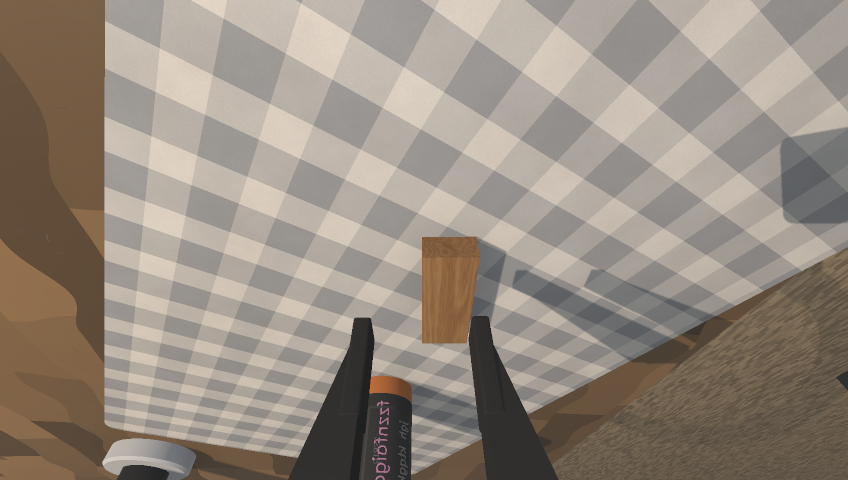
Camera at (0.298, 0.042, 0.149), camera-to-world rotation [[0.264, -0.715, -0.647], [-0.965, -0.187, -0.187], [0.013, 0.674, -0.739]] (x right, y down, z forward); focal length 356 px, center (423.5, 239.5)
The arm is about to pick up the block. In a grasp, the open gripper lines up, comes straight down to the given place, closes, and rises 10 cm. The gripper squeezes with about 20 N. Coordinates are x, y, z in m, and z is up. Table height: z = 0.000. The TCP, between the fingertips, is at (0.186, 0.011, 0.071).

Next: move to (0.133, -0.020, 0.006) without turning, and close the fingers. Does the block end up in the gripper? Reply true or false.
true

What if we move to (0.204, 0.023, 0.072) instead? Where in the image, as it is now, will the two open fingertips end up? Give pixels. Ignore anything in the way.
(346, 295) and (454, 294)

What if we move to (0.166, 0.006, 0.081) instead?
(374, 379) and (466, 378)
